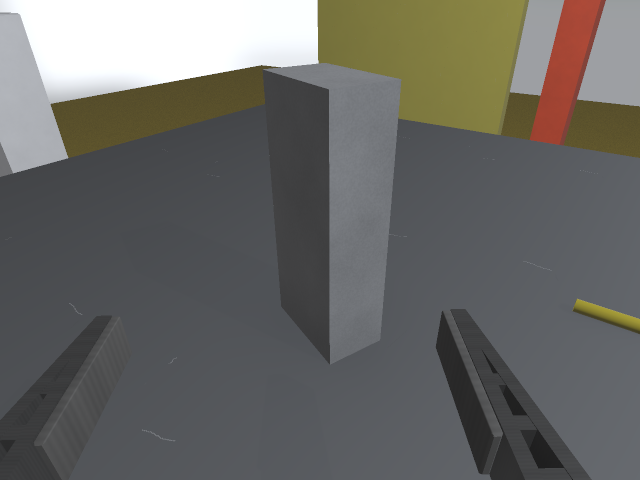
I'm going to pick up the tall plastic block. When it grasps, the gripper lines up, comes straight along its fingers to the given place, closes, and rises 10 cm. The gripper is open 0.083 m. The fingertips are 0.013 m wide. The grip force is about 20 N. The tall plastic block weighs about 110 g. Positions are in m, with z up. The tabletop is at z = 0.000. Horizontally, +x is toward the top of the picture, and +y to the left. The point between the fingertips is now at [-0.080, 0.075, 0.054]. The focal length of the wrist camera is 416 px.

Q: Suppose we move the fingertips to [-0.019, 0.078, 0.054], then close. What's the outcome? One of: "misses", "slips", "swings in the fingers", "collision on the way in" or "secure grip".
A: secure grip
